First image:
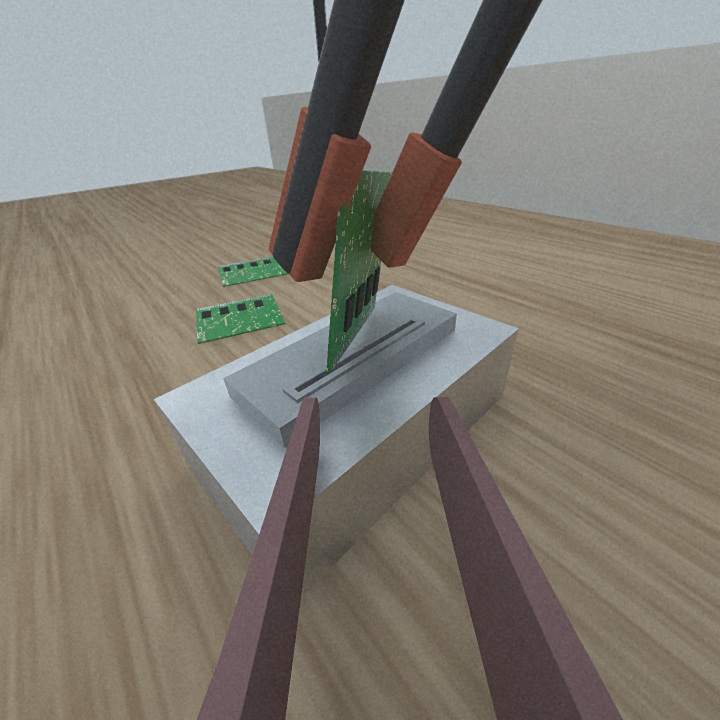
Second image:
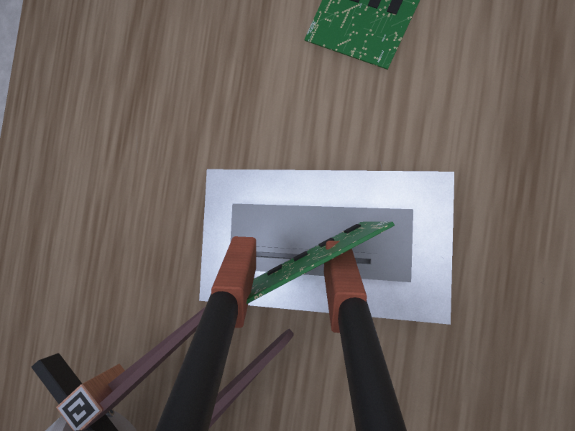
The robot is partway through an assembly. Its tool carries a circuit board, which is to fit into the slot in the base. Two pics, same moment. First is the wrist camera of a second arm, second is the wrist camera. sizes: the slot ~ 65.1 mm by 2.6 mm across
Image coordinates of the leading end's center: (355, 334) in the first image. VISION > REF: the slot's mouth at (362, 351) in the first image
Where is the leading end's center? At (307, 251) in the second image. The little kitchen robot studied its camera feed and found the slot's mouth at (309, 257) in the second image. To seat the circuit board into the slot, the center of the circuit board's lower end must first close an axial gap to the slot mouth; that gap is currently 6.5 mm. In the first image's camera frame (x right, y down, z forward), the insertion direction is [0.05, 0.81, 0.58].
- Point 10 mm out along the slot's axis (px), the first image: (361, 329)
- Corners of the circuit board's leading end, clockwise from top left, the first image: (370, 309), (374, 309), (332, 371), (327, 370)
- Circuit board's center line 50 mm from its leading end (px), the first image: (370, 196)
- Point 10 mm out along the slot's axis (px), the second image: (306, 258)
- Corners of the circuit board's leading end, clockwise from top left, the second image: (255, 277), (358, 222), (360, 225), (256, 280)
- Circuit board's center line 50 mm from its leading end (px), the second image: (313, 263)
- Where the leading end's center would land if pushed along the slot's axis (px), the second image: (309, 251)
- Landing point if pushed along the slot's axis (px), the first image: (356, 347)
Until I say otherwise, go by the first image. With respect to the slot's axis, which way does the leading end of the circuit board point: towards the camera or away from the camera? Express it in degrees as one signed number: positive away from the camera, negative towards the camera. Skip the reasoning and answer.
-6
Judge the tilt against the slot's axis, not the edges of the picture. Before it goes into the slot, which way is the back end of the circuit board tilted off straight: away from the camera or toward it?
The back end is tilted 6° away from the camera.
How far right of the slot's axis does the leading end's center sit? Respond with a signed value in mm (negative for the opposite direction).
-2.5
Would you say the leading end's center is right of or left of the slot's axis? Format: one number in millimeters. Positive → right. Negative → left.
-2.5
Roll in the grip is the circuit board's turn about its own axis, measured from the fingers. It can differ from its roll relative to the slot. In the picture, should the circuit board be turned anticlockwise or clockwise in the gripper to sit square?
clockwise
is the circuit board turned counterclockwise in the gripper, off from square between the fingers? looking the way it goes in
yes
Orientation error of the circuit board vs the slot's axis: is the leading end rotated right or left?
Left
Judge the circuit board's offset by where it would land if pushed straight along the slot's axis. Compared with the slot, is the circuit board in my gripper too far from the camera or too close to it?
It's too far from the camera.
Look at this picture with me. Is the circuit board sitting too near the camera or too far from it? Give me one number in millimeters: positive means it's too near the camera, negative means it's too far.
-2.6 mm
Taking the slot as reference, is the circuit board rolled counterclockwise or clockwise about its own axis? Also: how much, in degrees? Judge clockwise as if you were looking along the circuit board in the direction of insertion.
Counterclockwise, 31°
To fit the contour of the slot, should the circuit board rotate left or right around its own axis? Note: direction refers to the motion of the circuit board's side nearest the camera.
Left
